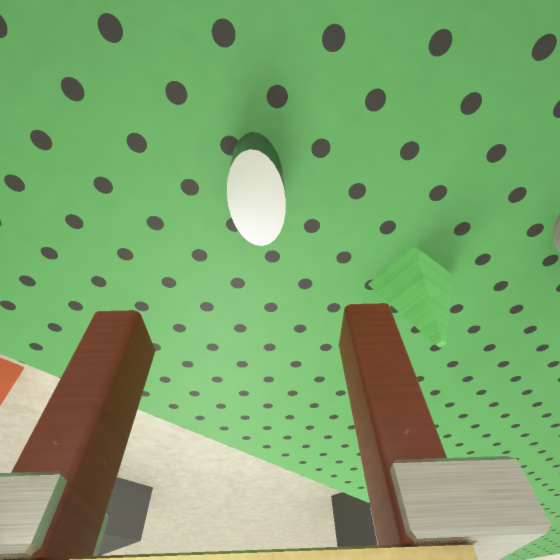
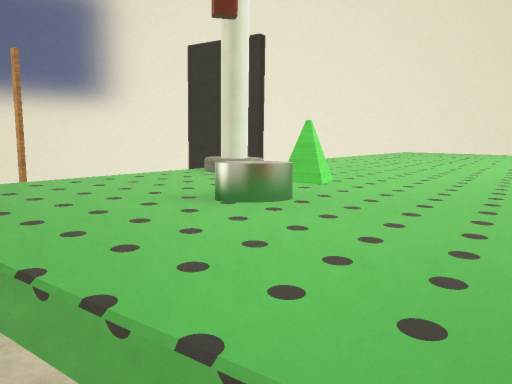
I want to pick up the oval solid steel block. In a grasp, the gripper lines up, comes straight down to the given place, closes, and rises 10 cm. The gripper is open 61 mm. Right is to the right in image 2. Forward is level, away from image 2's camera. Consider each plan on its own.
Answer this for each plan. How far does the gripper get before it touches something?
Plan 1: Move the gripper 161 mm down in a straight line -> About 153 mm
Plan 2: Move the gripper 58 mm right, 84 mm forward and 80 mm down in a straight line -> All the way
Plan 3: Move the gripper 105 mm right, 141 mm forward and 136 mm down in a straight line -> About 158 mm
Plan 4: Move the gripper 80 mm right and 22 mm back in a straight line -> All the way
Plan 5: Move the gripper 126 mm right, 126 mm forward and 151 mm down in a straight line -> About 168 mm
